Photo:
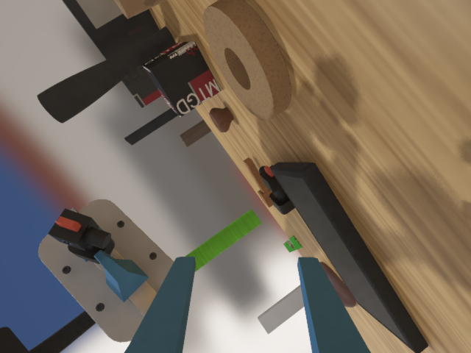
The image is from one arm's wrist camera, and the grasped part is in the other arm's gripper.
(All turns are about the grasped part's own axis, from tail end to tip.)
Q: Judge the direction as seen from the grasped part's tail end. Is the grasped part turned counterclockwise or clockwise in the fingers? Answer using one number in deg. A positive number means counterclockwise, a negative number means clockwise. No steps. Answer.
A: -23

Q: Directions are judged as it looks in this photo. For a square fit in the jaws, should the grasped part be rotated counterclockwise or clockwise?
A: clockwise
